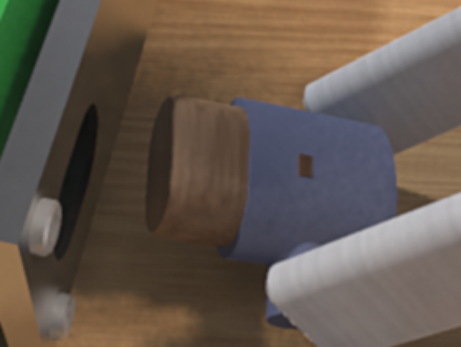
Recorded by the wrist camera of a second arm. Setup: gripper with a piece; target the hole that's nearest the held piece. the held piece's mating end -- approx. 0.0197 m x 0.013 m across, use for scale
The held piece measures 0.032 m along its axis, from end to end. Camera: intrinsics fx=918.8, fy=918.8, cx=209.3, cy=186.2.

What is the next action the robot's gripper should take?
Tilt the piece's back end 21° to the near side, pivoting on its leading end. Twist it 8° clockwise, as seen from its back end. Move the piece 4.3 mm toward the bottom of the picture and 1.3 mm to the near side. Then push it straight in.
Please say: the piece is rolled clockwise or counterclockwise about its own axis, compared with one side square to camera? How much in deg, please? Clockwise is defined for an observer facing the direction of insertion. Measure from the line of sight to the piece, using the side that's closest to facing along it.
clockwise, 25°
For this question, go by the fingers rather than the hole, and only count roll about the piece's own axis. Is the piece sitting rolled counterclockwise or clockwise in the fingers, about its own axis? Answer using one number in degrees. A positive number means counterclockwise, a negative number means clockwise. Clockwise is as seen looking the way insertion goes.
18
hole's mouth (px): [77, 180]
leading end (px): [159, 163]
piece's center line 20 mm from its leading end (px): [296, 187]
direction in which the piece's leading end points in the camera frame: [-0.94, -0.16, -0.31]
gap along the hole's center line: 10.2 mm
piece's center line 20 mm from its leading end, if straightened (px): [308, 192]
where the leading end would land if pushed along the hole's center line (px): [84, 149]
